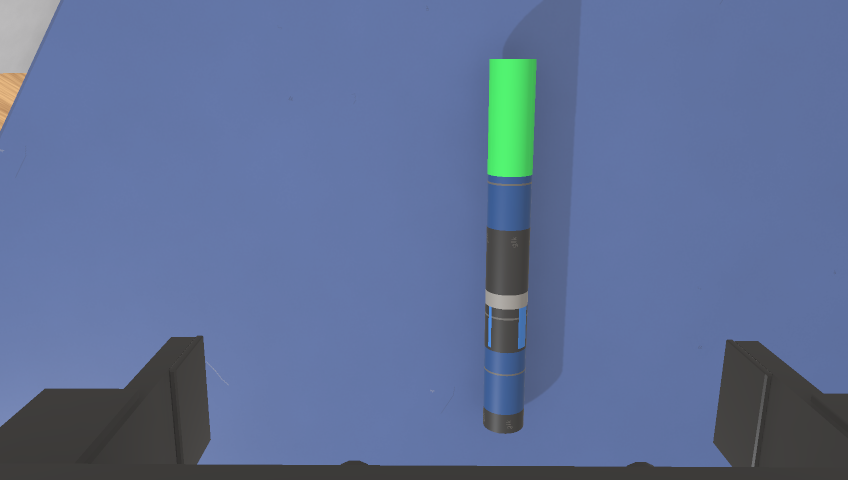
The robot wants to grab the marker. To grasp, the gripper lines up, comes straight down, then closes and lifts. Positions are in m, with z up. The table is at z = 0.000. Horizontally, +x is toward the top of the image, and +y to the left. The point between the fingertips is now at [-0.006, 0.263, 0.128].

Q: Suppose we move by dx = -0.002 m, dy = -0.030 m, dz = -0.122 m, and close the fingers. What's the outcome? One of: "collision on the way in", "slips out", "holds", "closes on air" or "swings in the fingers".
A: holds
